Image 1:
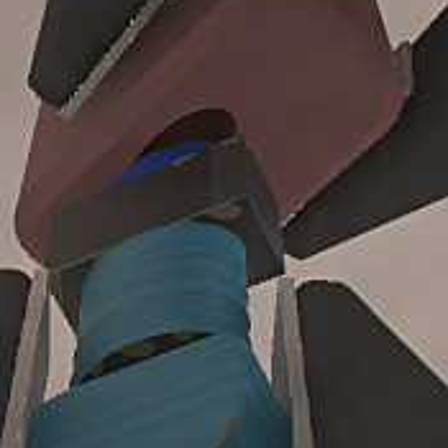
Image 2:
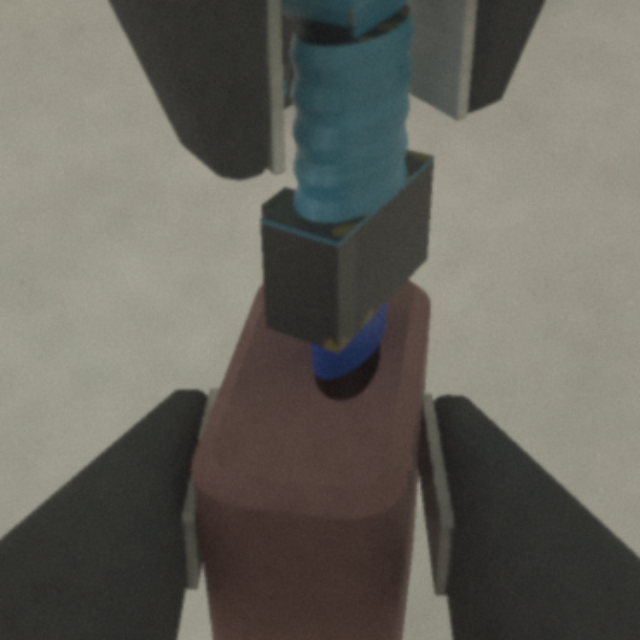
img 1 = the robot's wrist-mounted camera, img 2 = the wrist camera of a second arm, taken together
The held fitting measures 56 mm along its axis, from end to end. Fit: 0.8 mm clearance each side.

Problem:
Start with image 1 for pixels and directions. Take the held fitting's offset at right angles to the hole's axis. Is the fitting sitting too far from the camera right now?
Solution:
Yes

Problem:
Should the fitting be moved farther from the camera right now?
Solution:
No

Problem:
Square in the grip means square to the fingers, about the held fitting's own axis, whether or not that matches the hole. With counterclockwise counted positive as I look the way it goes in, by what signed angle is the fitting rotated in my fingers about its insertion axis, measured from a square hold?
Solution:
27°

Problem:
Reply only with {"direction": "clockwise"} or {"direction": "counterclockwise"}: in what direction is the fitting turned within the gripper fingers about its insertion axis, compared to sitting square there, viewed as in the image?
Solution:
{"direction": "counterclockwise"}

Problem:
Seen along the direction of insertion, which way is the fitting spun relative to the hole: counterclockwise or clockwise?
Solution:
It's spun clockwise.

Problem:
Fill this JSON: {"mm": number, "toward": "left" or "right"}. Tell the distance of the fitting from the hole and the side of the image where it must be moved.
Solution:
{"mm": 1.2, "toward": "right"}

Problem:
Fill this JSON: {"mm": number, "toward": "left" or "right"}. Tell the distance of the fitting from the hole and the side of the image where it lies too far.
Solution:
{"mm": 1.2, "toward": "left"}

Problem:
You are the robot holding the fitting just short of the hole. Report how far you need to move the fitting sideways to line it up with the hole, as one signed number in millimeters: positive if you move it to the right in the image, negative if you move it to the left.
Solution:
+1.2 mm
